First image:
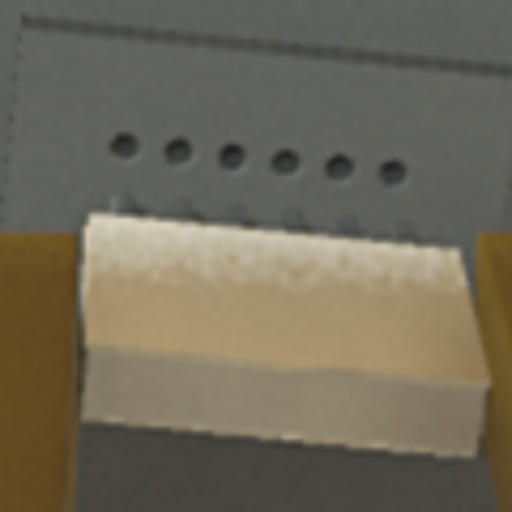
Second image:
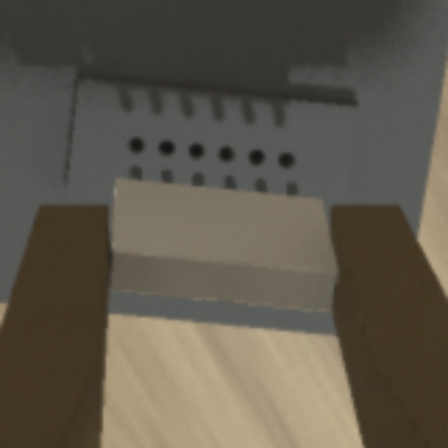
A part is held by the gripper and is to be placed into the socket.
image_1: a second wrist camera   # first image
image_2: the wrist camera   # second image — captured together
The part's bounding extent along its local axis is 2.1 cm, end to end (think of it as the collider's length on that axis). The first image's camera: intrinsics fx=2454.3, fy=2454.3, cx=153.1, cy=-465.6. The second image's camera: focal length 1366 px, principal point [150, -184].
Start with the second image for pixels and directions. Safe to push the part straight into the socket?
Yes. It's lined up and straight, so push it straight in.

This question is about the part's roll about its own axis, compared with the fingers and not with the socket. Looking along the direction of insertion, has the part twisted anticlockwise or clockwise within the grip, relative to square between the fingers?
clockwise

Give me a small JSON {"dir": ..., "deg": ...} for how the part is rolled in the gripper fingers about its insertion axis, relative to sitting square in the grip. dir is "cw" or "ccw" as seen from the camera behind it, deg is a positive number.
{"dir": "cw", "deg": 6}

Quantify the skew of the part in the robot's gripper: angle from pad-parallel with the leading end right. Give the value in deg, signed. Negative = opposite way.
0
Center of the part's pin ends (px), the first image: [264, 214]
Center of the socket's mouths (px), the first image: [259, 161]
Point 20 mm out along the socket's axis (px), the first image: [274, 324]
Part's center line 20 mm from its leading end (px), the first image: [282, 393]
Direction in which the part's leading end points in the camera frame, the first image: [0.00, -0.21, 0.98]
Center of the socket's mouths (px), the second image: [211, 152]
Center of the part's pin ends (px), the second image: [213, 179]
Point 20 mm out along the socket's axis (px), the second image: [219, 241]
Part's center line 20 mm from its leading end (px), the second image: [222, 276]
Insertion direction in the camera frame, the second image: [0.00, -0.21, 0.98]
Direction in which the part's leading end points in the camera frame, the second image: [0.00, -0.21, 0.98]
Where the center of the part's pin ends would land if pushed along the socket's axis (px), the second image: [211, 151]
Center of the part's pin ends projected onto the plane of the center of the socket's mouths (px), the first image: [259, 163]
